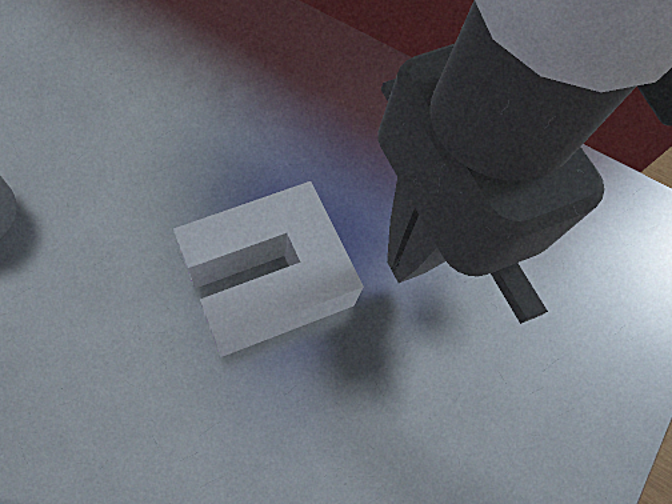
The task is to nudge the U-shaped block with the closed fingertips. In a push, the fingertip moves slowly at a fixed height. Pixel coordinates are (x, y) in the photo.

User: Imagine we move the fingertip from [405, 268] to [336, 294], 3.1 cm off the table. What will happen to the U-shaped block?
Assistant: It slides, and turns clockwise by about 15° (seen from above).
